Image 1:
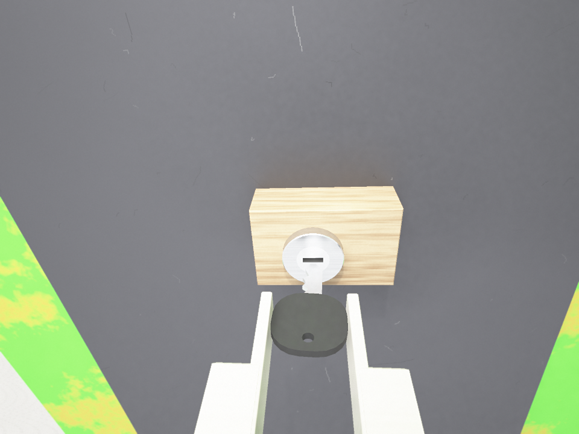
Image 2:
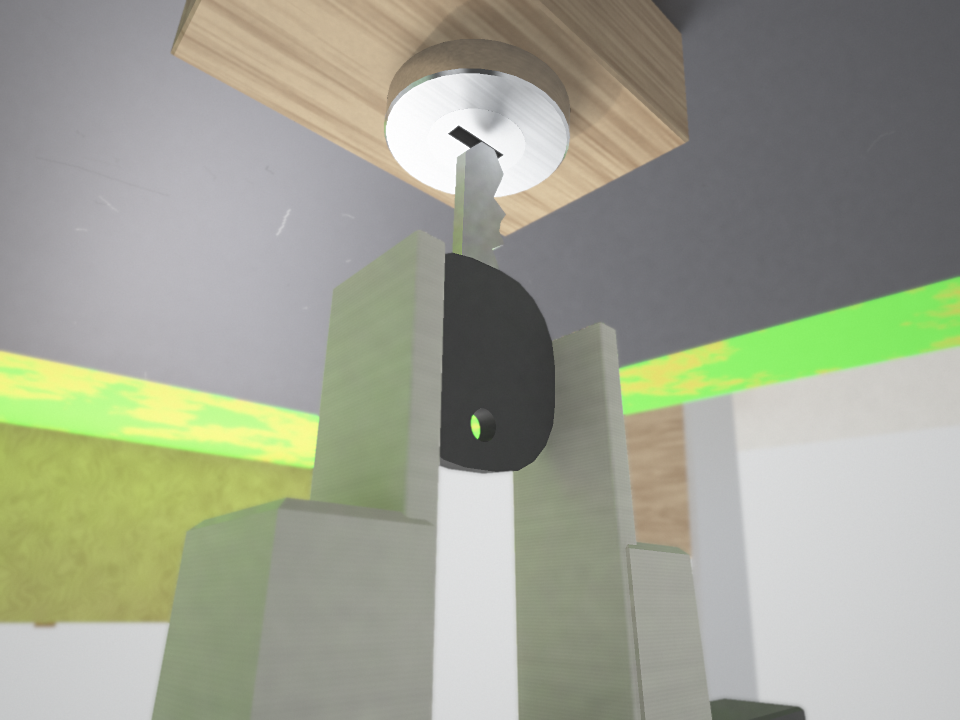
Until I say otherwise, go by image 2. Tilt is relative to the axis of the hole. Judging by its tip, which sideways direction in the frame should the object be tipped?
Right
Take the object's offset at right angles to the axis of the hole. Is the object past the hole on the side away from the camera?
No
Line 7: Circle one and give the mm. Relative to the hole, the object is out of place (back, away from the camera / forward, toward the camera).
Forward, toward the camera, 1.3 mm
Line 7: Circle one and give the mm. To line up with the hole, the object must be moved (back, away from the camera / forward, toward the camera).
Back, away from the camera, 1.3 mm
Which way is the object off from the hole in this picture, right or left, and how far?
Right, 1.0 mm
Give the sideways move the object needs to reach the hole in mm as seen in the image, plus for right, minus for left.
-1.0 mm
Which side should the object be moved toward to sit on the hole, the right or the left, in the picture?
left
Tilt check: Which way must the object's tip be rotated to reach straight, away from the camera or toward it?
The tip must be rotated 2° away from the camera.
